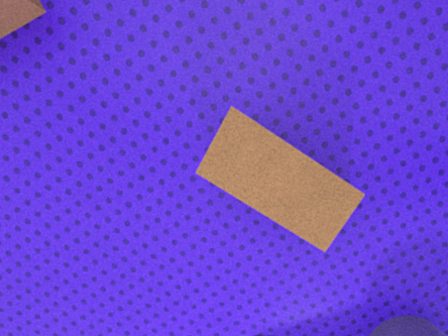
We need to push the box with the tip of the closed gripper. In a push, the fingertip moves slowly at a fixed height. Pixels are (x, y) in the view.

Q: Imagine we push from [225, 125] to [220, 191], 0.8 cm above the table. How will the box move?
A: It slides, and turns counterclockwise by about 20° (seen from above).
